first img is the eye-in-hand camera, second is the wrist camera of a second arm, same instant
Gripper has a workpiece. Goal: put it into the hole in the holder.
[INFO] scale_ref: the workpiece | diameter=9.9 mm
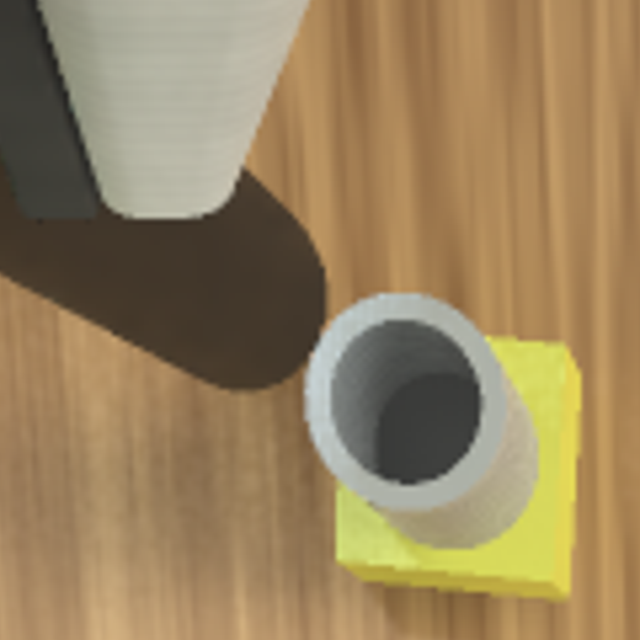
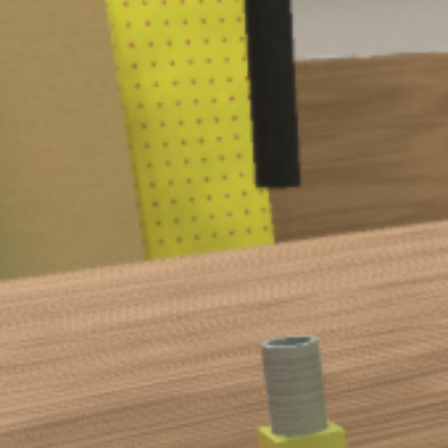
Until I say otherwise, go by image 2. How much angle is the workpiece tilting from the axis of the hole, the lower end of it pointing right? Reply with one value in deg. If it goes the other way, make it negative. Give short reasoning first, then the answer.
Lower end at (278, 187)
30 mm back along its center line: (269, 42)
If it were straight, that would be at (260, 41)
The difference has a component of 9.3 px right
At about 4.8 px/mm, that's 9.3 / 4.8 = 1.9 mm
Its top leans asin(1.9 / 30) = 4° that way, so its lower end points left
So: -4
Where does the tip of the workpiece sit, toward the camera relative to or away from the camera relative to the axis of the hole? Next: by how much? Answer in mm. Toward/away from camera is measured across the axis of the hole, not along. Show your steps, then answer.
Image 2: lower end at (278, 187), hole at (289, 341)
Image 1: lower end at (236, 291), hole at (405, 402)
Let g be the gap along the axis, d the offset away from image 2's camera, and s the offset to the right in image 2
s ≈ 1.7 mm
In image 2 it looks 33.0 mm out along the axis: 0.98 g + 0.17 d = 33.0
In image 1 it looks 9.7 mm out along the axis: 0.22 g - 0.87 d - 0.45 s = 9.7
Solving: g = 34.3 mm, d = -3.4 mm
So: 3.4 mm toward
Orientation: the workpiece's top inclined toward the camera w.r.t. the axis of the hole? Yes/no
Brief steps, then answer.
If it were straight, the workpiece would be seen about 87° from end-on
It's seen about 90° from end-on
Its top leans 90 - 87 = 3° away from the camera, so its lower end points toward the camera
So: No
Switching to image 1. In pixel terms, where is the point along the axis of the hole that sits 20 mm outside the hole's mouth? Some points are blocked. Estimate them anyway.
(353, 340)
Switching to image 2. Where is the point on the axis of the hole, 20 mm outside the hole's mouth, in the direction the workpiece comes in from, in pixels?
(278, 252)
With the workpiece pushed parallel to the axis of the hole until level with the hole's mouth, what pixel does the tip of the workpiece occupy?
(297, 343)
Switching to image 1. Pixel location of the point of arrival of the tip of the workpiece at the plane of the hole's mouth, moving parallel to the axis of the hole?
(348, 406)
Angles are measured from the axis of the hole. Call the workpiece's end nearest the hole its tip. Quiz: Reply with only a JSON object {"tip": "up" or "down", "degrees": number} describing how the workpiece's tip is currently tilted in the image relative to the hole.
{"tip": "up", "degrees": 5}
